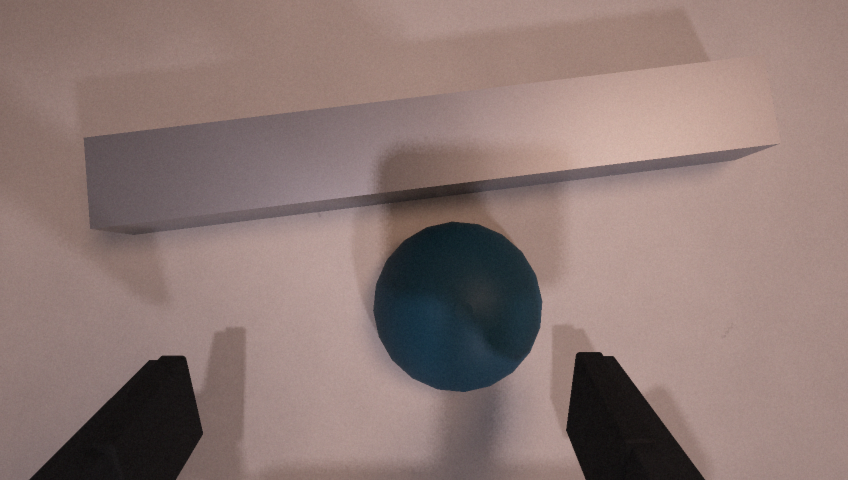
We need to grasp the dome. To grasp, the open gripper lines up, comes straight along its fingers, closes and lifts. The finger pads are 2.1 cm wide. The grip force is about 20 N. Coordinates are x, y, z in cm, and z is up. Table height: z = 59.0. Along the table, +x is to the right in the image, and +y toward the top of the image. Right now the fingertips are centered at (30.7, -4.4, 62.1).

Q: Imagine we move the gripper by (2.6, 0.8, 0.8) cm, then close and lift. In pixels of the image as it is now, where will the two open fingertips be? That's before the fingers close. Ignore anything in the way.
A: (296, 367) and (695, 363)

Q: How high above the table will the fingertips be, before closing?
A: 3.9 cm

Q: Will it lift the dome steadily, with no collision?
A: No

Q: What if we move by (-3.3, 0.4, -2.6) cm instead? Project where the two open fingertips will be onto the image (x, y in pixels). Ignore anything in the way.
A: (129, 359) and (432, 356)
